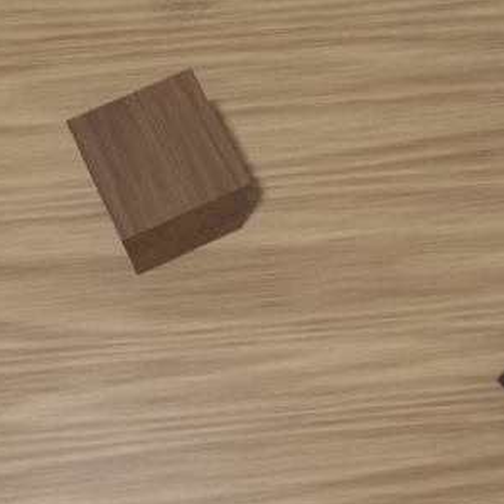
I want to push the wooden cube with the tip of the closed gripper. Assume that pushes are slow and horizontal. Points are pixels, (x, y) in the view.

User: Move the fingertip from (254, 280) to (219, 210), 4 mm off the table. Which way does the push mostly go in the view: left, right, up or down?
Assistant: up

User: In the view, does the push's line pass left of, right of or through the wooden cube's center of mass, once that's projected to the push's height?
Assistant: Right of it

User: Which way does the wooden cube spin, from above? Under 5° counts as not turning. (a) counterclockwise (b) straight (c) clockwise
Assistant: a
